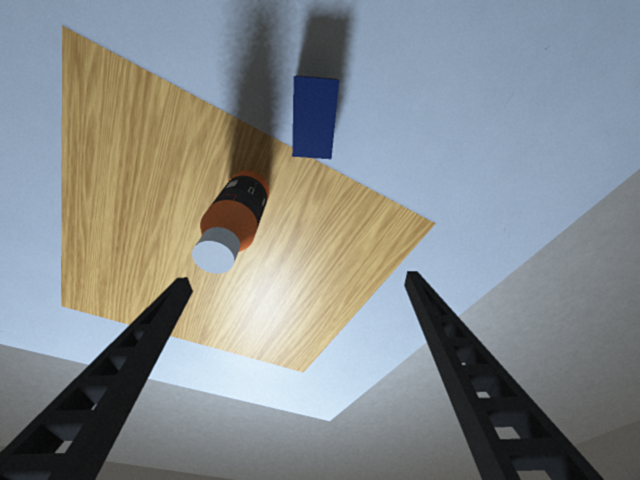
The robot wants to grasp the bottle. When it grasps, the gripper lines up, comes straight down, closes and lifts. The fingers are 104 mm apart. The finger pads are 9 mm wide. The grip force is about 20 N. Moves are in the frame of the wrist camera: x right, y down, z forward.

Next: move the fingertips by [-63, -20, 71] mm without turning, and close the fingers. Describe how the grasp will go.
It's held firmly, and lifts cleanly.

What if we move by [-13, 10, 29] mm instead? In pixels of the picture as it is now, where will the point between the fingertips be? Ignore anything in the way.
[280, 290]

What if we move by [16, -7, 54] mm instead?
[328, 259]

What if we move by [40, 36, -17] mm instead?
[390, 373]

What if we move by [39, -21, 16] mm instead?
[371, 238]
